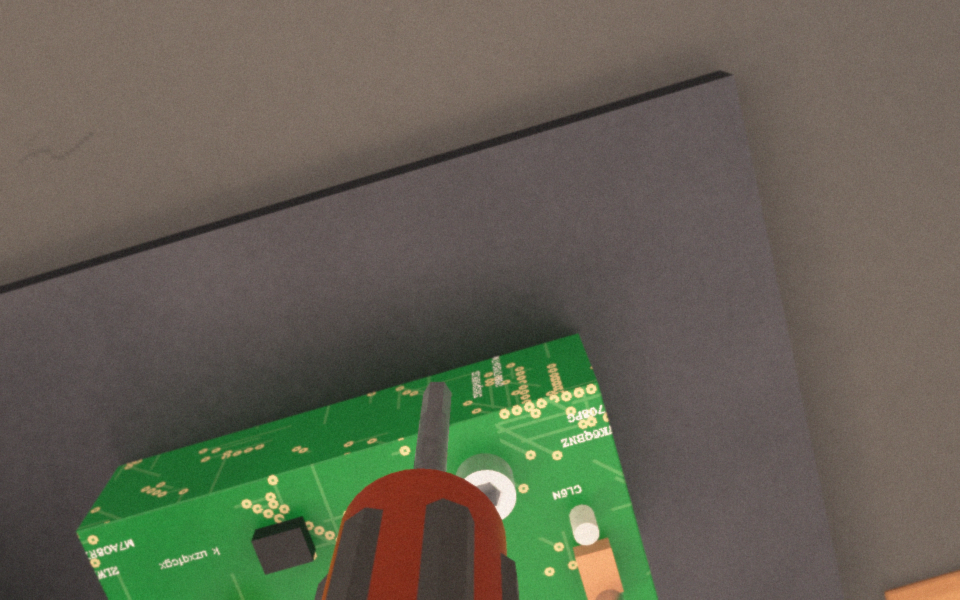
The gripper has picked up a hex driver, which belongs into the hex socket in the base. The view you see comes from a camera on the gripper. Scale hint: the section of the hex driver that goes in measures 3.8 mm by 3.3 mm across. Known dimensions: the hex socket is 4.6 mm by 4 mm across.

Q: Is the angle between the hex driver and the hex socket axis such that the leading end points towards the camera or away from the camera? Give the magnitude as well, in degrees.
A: 0°
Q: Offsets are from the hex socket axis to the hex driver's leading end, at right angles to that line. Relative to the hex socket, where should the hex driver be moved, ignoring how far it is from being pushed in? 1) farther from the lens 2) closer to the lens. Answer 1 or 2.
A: 1
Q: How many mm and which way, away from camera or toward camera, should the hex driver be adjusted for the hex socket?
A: 20.4 mm away from the camera.
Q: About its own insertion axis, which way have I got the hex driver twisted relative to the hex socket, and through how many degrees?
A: Clockwise, through 16 degrees.
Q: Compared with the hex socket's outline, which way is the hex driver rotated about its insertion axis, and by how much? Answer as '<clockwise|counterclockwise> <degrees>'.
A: clockwise 16
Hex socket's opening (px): x=486, y=497
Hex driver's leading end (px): x=437, y=392
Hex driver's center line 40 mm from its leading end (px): x=421, y=551
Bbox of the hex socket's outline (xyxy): [471, 484, 500, 510]
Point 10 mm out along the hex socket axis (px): x=489, y=532
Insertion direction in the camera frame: [-0.04, -0.30, 0.95]
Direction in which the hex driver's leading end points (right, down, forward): [0.00, -0.31, 0.95]
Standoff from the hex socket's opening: 7.2 mm
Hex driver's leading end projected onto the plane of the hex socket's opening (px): x=437, y=372
